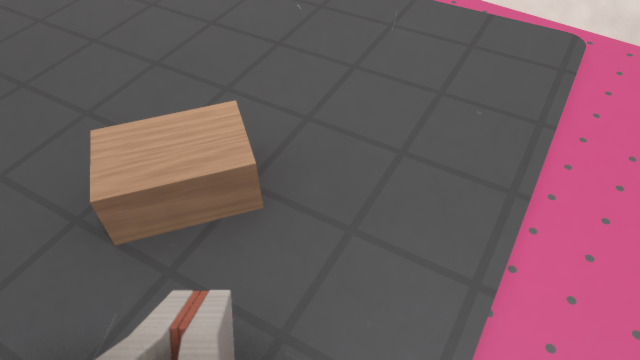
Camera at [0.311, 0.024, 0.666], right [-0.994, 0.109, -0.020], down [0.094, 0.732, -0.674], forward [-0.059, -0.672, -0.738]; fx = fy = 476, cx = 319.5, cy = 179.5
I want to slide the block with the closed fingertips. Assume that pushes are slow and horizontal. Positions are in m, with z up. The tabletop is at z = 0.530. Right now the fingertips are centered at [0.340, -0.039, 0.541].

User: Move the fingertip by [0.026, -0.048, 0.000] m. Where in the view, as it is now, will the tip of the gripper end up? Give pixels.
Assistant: [134, 204]

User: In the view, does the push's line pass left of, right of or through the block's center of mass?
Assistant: Left of it

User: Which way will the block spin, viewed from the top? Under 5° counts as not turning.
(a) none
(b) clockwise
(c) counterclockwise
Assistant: b

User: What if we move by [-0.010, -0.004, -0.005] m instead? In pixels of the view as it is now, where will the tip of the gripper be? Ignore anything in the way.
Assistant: [242, 317]

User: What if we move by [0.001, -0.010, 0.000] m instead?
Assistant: [202, 296]

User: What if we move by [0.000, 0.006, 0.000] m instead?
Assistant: [202, 346]
